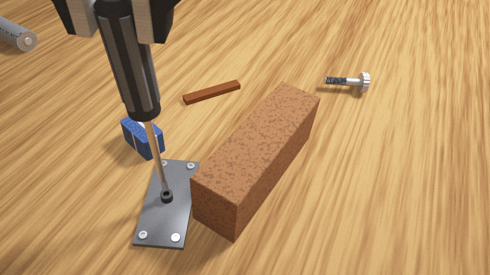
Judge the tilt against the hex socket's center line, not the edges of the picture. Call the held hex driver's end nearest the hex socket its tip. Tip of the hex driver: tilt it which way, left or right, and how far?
3° to the left
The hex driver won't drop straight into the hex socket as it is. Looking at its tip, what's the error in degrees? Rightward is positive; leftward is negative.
+3°
